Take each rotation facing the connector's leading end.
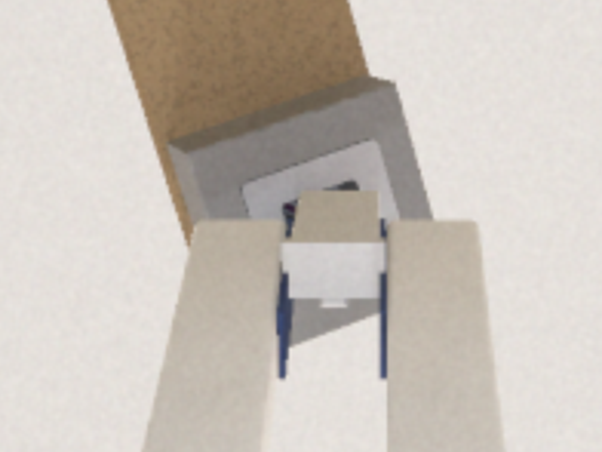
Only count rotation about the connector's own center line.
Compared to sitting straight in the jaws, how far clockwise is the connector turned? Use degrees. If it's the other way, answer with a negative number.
0
